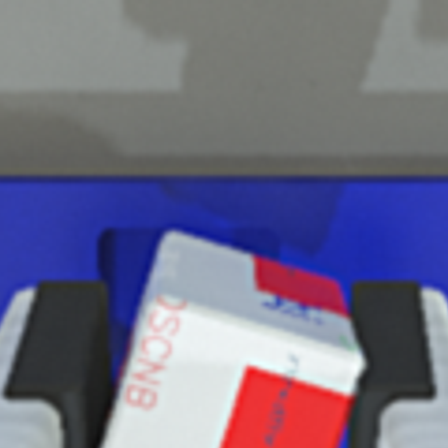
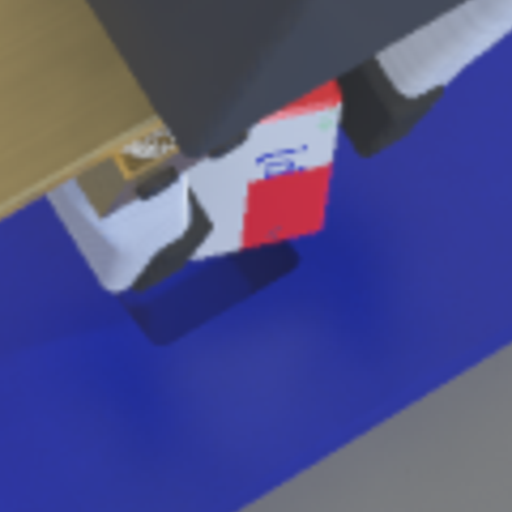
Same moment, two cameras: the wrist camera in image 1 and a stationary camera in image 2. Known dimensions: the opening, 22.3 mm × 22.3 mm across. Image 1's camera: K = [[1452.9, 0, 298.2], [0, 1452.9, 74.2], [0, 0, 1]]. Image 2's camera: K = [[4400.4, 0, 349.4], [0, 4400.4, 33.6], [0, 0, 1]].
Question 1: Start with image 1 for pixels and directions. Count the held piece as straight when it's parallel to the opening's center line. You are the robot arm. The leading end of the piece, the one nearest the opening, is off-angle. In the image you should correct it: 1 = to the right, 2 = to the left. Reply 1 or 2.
1
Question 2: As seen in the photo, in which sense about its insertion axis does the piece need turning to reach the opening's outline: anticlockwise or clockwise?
anticlockwise
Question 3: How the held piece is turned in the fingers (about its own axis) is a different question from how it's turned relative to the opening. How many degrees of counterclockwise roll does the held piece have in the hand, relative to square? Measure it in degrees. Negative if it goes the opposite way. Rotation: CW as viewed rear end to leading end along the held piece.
-18
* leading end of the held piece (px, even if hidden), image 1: (226, 341)
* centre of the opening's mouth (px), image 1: (189, 316)
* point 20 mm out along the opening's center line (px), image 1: (175, 363)
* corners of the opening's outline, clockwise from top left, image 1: (97, 226), (280, 226), (280, 405), (99, 405)
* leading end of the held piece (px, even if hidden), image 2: (217, 178)
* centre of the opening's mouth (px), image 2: (182, 241)
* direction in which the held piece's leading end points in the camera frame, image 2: [-0.08, 0.53, 0.84]
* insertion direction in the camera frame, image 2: [-0.04, 0.51, 0.86]
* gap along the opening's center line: 11.2 mm
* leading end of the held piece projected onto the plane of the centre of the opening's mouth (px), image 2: (216, 221)
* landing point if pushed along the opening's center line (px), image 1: (231, 316)
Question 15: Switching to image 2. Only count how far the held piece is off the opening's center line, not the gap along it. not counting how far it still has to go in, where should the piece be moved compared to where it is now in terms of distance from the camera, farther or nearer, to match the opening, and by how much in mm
nearer, 2.9 mm
